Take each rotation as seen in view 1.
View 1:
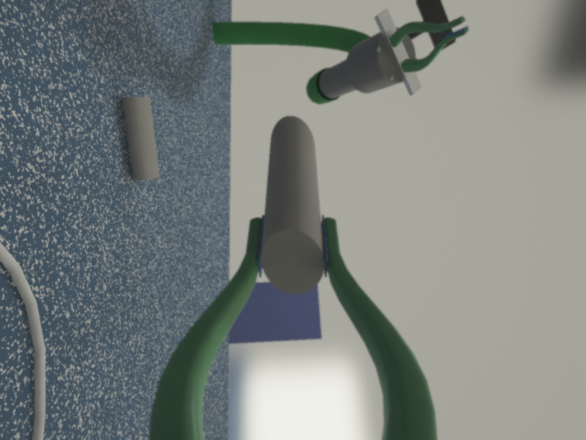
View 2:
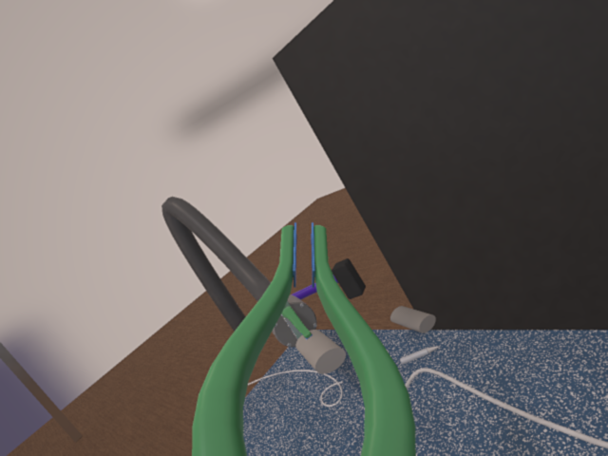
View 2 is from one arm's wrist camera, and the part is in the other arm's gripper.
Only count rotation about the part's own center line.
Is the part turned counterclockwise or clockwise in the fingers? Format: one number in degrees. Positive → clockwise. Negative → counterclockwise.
-6.3

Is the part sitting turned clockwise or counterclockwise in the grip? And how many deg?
6.3° counterclockwise
